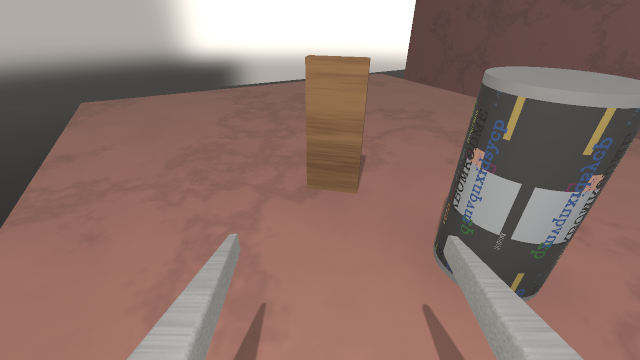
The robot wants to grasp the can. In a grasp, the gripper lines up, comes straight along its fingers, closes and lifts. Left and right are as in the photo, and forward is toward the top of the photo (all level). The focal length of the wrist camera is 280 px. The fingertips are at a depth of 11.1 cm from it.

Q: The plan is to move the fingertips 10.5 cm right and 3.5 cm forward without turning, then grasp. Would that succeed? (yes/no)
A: no

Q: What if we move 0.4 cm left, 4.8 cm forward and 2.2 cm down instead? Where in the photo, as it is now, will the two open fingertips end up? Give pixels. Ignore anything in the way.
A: (257, 212) and (397, 214)

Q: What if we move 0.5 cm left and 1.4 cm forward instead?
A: (235, 219) and (422, 221)

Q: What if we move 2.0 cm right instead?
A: (289, 242) and (495, 244)

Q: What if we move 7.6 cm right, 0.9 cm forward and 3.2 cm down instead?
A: (409, 278) and (577, 279)

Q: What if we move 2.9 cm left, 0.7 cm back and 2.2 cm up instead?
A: (137, 206) and (384, 209)

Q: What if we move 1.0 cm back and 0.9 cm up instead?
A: (228, 242) and (463, 244)

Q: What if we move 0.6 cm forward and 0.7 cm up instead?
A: (240, 218) and (444, 220)

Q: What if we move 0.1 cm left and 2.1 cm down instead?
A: (243, 278) and (432, 279)
